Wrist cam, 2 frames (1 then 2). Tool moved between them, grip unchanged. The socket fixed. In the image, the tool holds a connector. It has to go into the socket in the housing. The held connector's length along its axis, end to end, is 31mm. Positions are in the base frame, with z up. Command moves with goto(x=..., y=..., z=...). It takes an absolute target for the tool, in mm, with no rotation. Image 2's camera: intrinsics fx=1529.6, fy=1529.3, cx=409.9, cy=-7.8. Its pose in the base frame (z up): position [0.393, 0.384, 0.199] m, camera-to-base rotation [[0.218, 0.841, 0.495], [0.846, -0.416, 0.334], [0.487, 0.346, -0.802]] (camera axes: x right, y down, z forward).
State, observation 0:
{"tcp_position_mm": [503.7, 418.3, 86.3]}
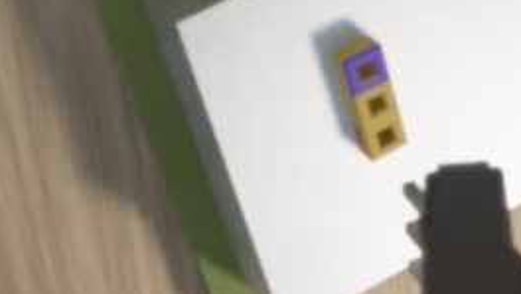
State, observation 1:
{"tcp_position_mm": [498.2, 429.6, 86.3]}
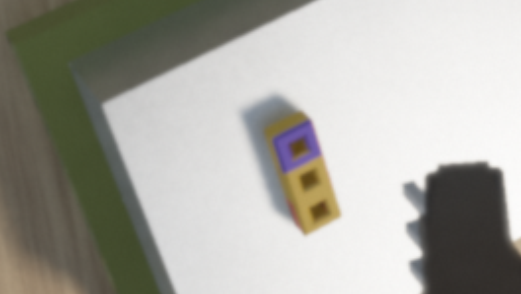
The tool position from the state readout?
[498.2, 429.6, 86.3]

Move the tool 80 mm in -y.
goto(x=498.2, y=349.6, z=86.3)

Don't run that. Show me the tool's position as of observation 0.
[503.7, 418.3, 86.3]
